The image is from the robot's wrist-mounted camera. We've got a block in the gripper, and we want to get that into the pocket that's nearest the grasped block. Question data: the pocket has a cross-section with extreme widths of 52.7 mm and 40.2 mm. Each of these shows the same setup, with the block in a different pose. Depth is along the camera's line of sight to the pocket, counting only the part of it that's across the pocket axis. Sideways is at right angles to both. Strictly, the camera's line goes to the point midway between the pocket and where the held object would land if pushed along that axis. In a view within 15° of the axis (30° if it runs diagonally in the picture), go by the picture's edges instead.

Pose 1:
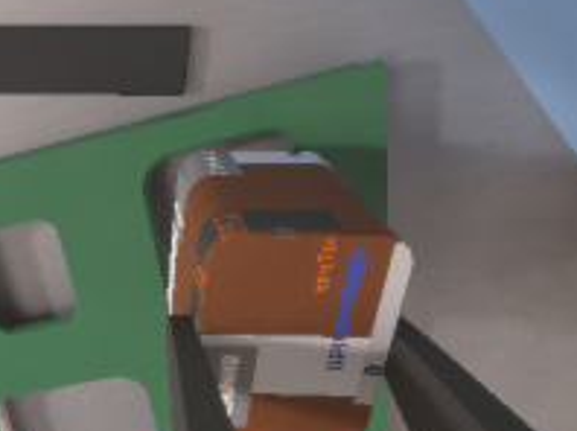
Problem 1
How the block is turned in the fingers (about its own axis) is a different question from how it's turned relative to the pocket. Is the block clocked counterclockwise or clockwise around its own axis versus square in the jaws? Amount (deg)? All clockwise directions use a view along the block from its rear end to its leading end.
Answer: 0.2 degrees clockwise
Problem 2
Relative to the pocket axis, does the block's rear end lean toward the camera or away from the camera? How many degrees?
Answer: 3.8 degrees toward

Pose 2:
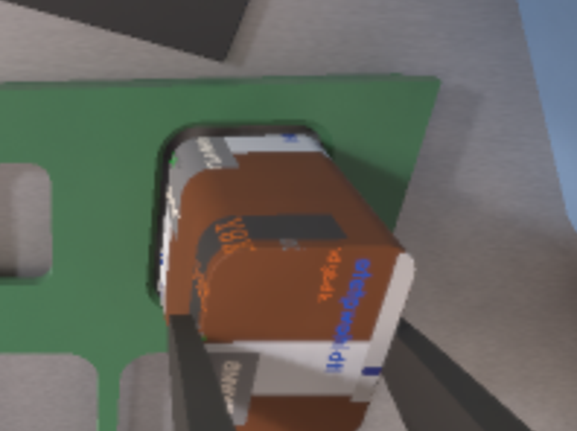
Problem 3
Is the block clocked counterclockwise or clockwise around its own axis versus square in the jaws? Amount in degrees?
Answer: 0.0 degrees
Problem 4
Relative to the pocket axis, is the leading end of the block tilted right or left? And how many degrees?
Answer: 0.0 degrees
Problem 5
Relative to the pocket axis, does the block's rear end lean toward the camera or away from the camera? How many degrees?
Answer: 0.0 degrees

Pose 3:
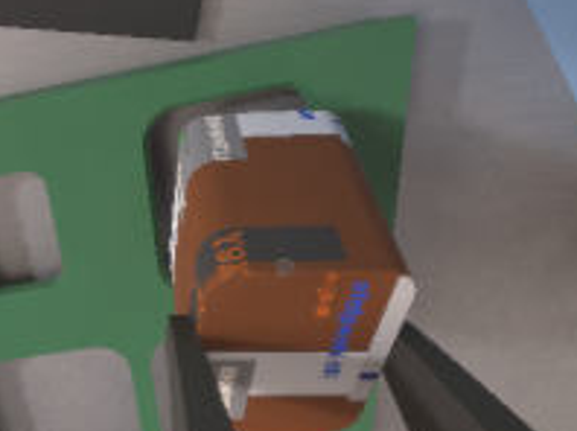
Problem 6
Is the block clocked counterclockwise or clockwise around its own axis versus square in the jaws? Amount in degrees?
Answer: 2.5 degrees counterclockwise
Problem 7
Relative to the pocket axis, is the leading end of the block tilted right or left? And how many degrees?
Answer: 7.3 degrees right
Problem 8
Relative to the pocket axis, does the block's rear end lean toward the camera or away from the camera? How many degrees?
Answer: 8.2 degrees away

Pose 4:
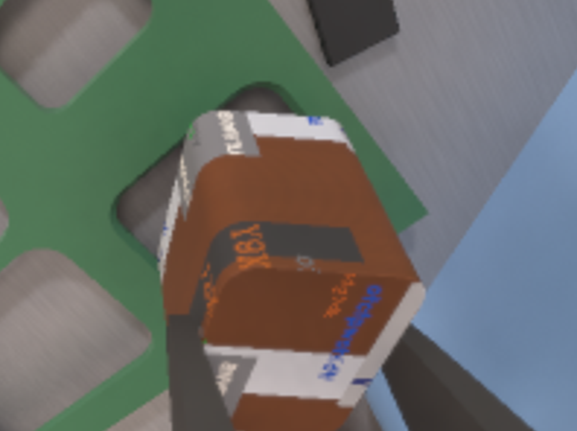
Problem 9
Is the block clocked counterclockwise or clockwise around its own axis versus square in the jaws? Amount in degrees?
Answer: 5.3 degrees clockwise
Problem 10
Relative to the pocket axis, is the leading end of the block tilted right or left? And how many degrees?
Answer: 5.7 degrees right
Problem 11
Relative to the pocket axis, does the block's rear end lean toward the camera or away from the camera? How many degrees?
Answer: 7.9 degrees away

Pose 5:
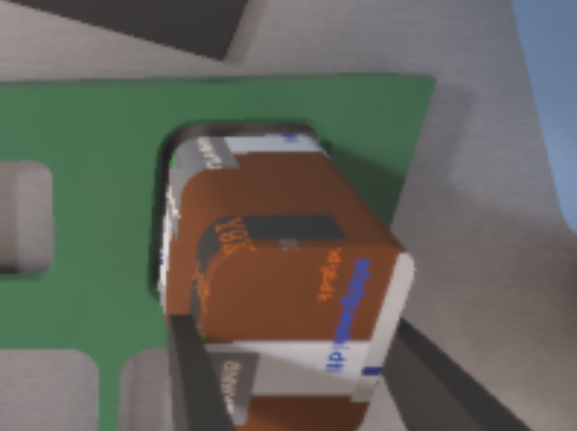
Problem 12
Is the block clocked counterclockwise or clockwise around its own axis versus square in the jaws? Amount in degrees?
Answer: 0.0 degrees
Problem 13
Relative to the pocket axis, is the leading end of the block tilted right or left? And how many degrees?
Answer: 0.0 degrees
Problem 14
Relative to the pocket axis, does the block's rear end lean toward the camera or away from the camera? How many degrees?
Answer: 0.0 degrees

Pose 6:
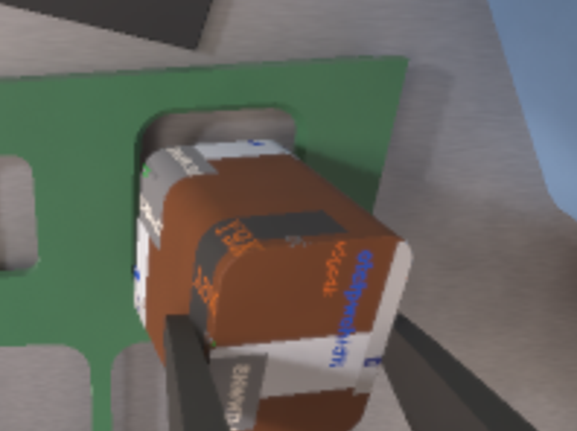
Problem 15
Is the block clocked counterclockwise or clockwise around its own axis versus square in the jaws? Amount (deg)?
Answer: 0.1 degrees counterclockwise
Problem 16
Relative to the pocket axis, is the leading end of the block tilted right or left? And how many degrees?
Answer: 8.6 degrees left
